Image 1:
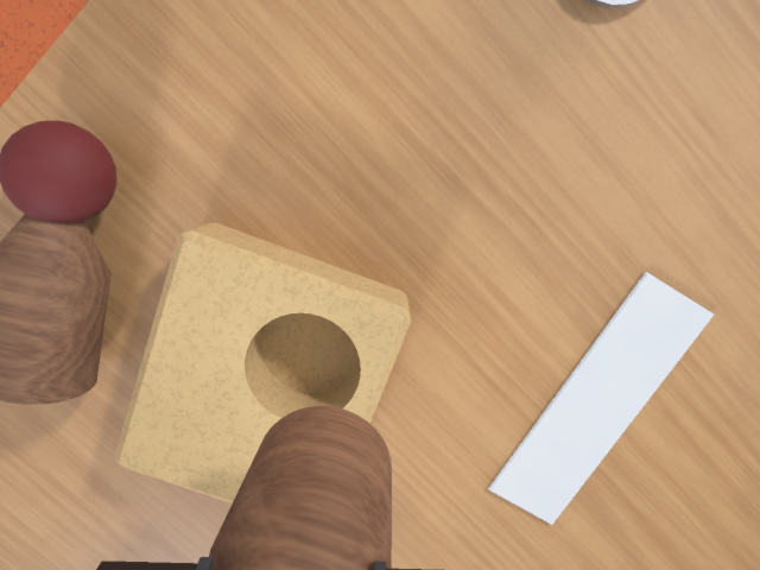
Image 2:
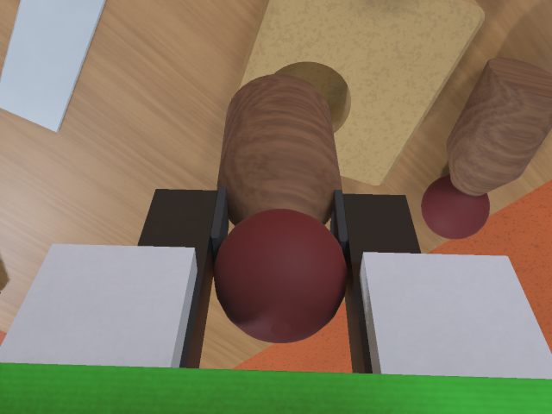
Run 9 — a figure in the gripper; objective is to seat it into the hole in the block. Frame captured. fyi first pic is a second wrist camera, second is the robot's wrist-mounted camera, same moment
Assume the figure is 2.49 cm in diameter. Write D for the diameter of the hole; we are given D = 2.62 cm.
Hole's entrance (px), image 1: (302, 368)
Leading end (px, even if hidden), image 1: (324, 467)
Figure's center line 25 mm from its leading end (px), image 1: (302, 564)
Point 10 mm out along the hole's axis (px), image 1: (295, 387)
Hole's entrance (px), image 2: (305, 104)
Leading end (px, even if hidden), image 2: (278, 121)
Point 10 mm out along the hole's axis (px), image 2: (306, 122)
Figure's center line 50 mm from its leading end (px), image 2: (280, 278)
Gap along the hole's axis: 24.8 mm
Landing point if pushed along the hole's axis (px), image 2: (278, 74)
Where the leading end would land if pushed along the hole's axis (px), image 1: (336, 407)
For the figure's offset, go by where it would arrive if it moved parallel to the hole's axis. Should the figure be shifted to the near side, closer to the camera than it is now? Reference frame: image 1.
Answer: Yes
